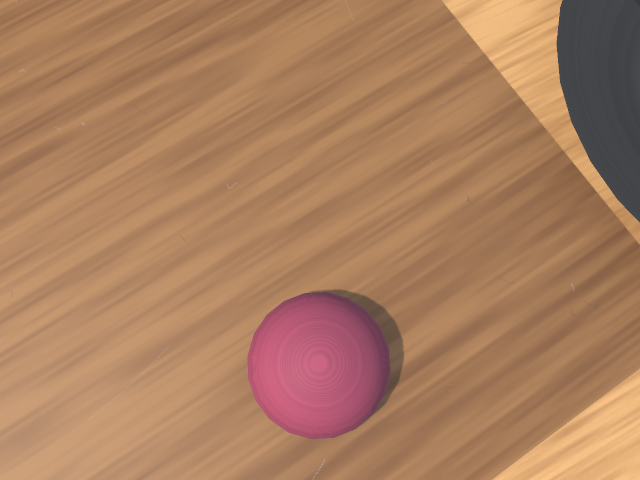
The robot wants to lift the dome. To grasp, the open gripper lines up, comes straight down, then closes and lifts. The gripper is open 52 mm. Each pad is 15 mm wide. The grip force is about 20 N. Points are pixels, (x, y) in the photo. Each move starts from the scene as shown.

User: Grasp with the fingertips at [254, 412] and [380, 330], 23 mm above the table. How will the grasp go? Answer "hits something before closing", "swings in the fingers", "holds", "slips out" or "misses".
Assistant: slips out

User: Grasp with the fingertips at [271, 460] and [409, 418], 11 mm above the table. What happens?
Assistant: It slips out as the fingers close.
